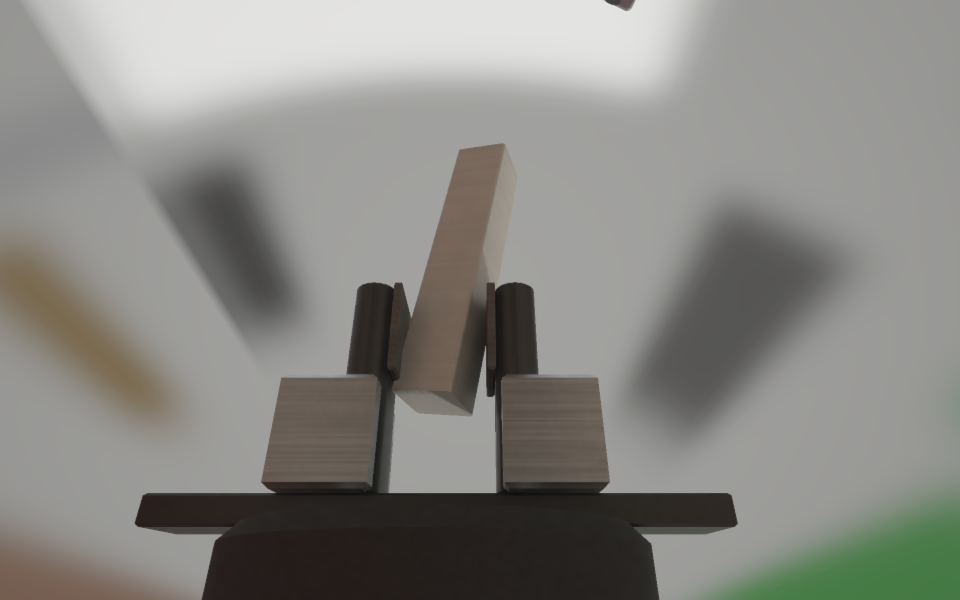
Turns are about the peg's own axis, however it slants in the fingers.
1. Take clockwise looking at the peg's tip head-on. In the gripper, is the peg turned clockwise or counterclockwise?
Clockwise

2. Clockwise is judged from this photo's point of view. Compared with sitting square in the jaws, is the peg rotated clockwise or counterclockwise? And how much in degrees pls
19° counterclockwise
